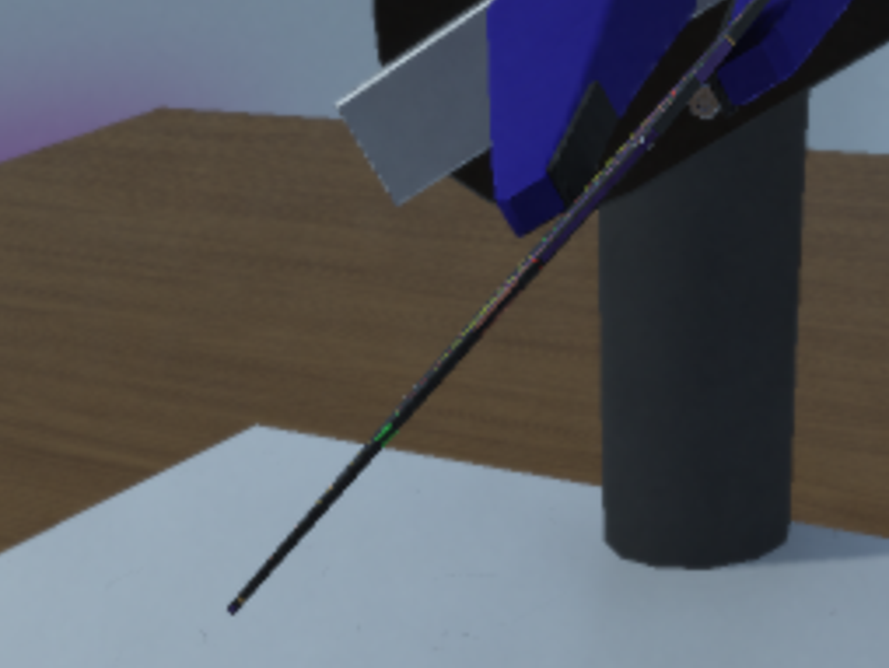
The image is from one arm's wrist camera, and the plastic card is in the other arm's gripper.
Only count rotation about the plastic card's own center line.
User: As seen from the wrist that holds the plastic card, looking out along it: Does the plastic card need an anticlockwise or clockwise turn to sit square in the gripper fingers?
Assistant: Anticlockwise
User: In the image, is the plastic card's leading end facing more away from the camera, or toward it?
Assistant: Toward
